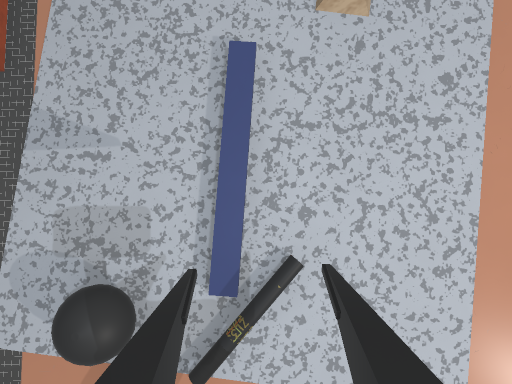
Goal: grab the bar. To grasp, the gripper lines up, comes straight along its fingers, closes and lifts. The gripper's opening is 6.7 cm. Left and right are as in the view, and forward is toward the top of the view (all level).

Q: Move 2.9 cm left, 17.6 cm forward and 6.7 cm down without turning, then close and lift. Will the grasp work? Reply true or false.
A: false

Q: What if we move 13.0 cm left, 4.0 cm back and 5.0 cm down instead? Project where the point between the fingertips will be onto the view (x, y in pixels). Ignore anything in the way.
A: [69, 316]

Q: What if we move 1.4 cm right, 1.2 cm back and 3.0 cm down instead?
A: [281, 281]

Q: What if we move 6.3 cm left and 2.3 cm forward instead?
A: [144, 226]

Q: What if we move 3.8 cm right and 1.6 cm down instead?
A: [324, 265]

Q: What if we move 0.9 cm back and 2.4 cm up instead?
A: [259, 296]

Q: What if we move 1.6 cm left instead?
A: [229, 269]

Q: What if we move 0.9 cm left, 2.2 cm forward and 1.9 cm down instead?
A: [244, 228]

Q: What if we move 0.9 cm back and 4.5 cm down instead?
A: [259, 272]
